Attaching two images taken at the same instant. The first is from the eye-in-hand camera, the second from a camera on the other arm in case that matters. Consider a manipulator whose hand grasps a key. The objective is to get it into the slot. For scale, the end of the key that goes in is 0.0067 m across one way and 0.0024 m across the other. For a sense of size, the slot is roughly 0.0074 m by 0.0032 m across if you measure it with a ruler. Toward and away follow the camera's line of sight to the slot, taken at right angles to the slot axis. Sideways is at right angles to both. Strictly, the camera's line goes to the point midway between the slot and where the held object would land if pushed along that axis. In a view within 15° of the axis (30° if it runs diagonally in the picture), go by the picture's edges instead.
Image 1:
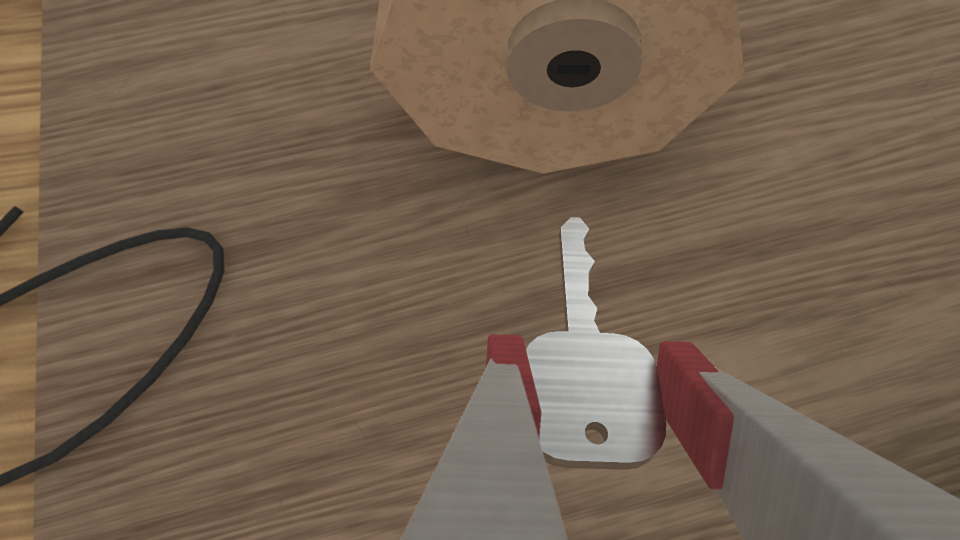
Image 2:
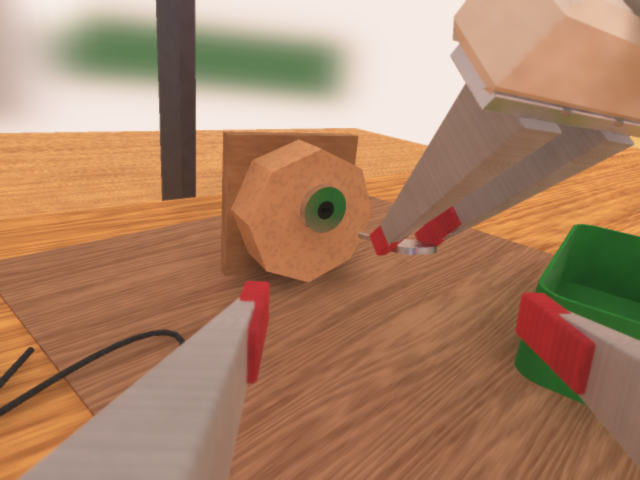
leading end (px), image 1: [574, 221]
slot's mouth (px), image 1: [573, 69]
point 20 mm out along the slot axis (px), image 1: [574, 139]
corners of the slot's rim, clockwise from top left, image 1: [558, 64], [590, 65], [588, 74], [557, 73]
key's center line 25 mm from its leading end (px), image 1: [583, 320]
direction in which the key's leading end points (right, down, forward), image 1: [0.01, -0.81, 0.59]
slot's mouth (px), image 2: [325, 210]
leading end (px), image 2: [359, 234]
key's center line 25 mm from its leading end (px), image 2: [387, 241]
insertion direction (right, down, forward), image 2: [-0.50, -0.36, 0.79]
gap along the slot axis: 40 mm
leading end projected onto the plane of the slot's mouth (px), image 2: [325, 213]
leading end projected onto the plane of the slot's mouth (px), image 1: [571, 75]
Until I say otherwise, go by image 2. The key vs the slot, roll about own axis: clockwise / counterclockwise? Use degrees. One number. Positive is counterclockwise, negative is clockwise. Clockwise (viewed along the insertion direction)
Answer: -4
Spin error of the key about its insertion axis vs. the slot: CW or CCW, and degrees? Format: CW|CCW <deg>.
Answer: CW 4
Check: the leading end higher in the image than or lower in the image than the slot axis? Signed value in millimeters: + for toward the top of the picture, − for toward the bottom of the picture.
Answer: -2
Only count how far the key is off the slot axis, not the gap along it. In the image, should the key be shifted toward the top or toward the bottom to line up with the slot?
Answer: Toward the top
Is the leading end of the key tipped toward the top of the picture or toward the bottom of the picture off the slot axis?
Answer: down
